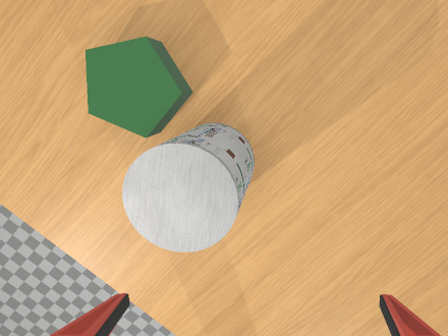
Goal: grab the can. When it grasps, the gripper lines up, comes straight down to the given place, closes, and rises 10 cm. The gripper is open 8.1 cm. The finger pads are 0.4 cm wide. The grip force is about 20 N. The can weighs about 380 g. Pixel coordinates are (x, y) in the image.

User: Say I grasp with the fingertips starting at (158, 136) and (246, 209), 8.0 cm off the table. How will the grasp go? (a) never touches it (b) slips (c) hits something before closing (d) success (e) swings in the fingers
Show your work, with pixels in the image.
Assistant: Way in: clear.
The fingers overlap it by 3.0 cm from their tips.
Width at the pads: 7.0 cm
Once gripped, the pads press on it about 15° from head-on.
Weight: about 380 g
Center of mass: (201, 176), 1.3 cm horizontally from the middle of where it's gripped
The pads can hold that.
Answer: d
